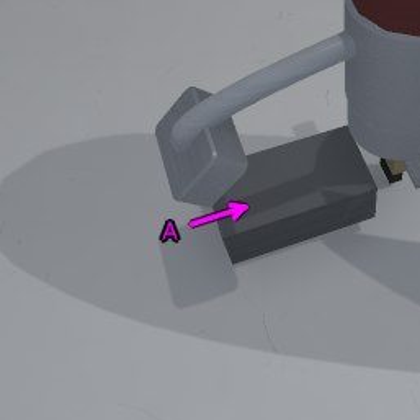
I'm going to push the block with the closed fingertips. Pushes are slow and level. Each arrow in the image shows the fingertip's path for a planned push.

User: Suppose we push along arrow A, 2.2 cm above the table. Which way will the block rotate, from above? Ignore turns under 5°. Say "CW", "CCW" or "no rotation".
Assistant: no rotation

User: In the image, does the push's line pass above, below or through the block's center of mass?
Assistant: Through it

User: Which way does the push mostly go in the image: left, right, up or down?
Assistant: right
